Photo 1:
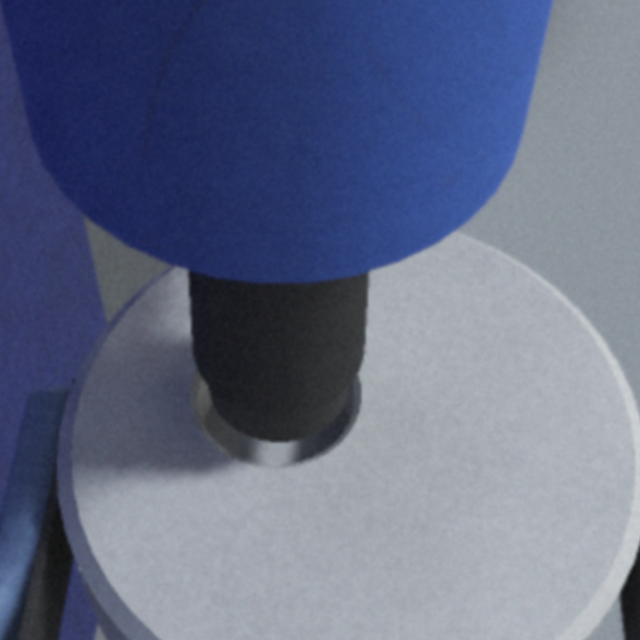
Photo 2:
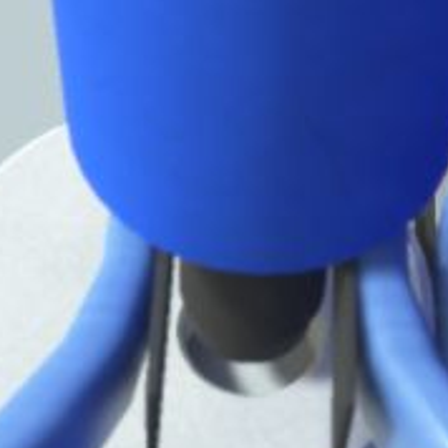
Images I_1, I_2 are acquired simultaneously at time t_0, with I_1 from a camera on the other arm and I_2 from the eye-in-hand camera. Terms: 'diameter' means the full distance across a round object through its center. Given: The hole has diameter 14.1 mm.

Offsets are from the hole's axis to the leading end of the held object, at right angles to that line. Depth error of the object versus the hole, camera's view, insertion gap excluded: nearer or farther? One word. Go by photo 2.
farther
